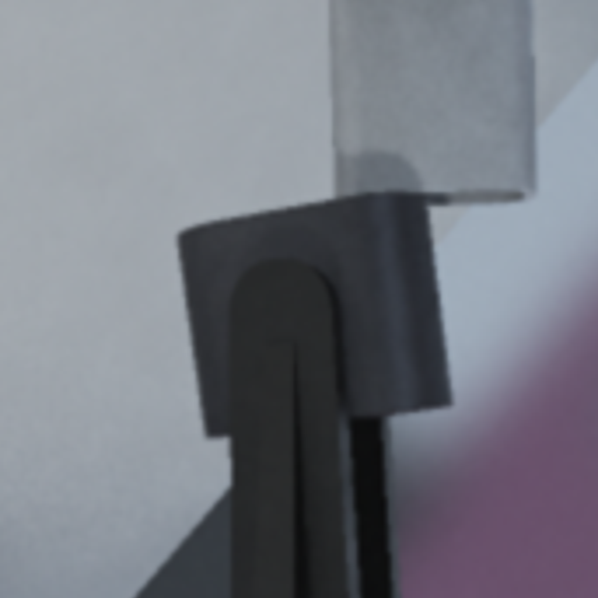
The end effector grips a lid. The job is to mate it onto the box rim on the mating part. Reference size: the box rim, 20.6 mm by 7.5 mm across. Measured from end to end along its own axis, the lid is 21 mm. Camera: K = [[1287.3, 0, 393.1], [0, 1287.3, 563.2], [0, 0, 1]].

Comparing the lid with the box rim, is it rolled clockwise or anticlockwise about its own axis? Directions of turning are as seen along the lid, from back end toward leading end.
anticlockwise
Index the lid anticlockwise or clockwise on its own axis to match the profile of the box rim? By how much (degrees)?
clockwise, 12°
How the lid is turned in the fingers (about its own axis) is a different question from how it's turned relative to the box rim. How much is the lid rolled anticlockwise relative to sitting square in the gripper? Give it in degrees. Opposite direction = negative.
0
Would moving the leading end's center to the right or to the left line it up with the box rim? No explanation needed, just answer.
right
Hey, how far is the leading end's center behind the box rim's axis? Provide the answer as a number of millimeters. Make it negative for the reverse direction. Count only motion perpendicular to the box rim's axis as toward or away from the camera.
+0.4
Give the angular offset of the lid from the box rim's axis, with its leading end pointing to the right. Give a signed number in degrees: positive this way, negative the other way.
-6
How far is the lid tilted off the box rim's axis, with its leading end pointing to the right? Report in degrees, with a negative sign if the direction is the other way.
-6
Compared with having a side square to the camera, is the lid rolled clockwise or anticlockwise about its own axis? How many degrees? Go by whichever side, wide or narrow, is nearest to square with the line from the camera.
anticlockwise, 16°
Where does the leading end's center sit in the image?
[300, 217]
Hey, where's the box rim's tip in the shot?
[435, 199]
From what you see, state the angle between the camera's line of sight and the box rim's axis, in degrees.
78°
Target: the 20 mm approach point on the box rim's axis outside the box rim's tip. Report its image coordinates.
[441, 396]
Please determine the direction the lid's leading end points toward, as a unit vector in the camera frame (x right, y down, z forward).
[-0.13, -0.99, -0.09]
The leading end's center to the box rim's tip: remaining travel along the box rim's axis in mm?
1.3 mm
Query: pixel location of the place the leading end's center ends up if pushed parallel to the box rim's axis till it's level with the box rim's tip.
[300, 204]
